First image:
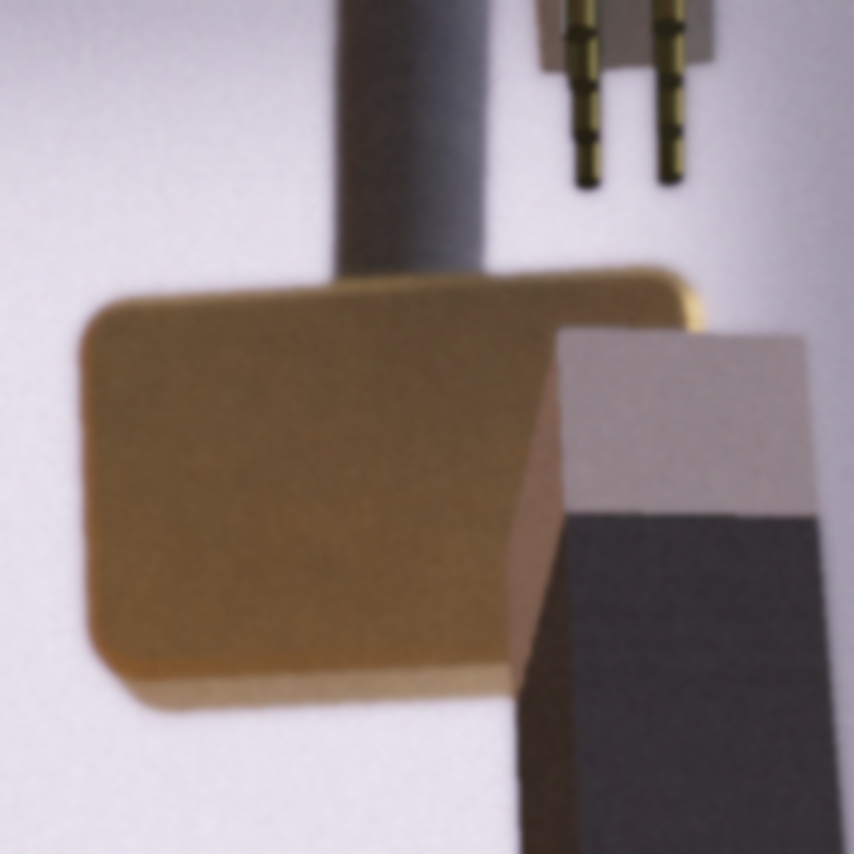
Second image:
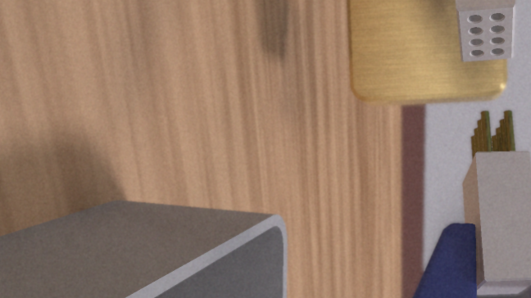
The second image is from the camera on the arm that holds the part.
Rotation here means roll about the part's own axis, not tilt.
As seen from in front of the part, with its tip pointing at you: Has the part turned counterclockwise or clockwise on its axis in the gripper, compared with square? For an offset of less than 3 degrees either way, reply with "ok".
ok
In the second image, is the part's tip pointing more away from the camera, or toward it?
Away
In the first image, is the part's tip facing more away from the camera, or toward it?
Toward
